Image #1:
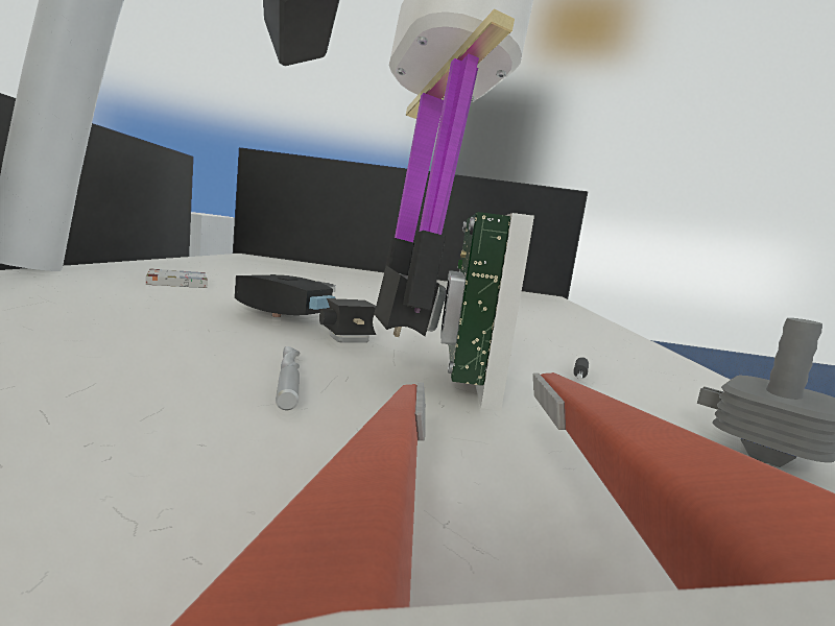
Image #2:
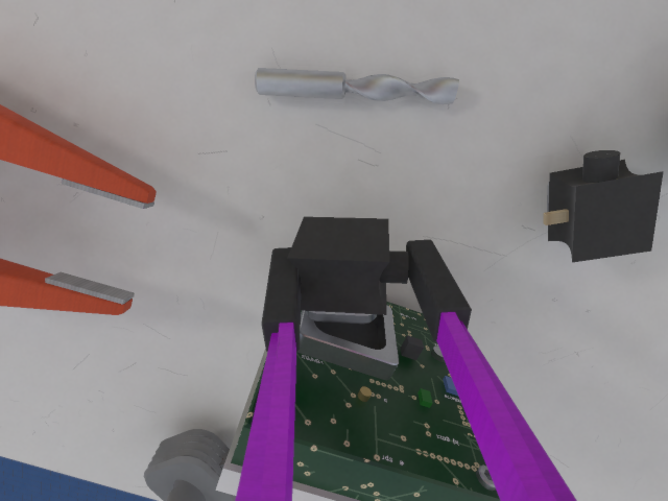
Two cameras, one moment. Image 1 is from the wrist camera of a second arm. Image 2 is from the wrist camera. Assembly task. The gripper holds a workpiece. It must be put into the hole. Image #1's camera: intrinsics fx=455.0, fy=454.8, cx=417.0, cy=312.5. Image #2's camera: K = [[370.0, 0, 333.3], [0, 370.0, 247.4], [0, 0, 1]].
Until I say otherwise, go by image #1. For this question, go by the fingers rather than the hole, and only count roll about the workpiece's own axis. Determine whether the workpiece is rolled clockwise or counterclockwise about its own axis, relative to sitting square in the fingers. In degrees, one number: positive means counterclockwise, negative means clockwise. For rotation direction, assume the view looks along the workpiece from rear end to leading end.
-10

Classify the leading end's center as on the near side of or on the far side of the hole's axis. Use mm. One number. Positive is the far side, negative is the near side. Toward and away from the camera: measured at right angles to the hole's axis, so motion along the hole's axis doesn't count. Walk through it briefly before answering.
Image #1: leading end at [434, 305], hole at [445, 305]
Image #2: leading end at [343, 300], hole at [351, 318]
Let g be the gap along the axis, d the offset away from image #1's camera, and s the offset downward in image #1
s ≈ 1.2 mm
In image #1 it looks 5.6 mm out along the axis: 1.0 g + 0.03 d = 5.6
In image #2 it looks -5.1 mm across the axis (right is positive): 0.93 d - 0.36 s = -5.1
Solving: g = 5.8 mm, d = -5.0 mm
Answer: -5.0

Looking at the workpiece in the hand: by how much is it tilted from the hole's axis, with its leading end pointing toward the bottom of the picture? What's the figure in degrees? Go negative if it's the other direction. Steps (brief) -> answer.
Leading end at [434, 305]
20 mm back along its center line: [398, 298]
If it were straight, that would be at [396, 300]
The difference has a component of 2.6 px toward the top of the picture
At about 1.92 px/mm, that's 2.6 / 1.92 = 1.4 mm
Its rear end leans asin(1.4 / 20) = 4° that way, so its leading end points toward the bottom of the picture
Answer: 4

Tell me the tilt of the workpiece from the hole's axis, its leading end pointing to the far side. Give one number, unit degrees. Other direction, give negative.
21

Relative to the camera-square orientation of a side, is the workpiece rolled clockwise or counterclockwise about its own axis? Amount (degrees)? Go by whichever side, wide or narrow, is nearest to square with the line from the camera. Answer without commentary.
9° clockwise

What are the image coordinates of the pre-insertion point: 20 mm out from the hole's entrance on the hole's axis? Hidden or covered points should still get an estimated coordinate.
[408, 300]

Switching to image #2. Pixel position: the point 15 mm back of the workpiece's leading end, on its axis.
[342, 266]

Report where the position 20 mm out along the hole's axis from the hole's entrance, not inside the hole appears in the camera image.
[371, 273]

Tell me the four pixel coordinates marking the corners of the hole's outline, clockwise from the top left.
[320, 287], [383, 308], [387, 353], [312, 329]

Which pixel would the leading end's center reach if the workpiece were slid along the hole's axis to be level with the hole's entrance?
[338, 313]

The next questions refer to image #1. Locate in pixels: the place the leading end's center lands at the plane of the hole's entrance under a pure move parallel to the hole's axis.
[445, 307]
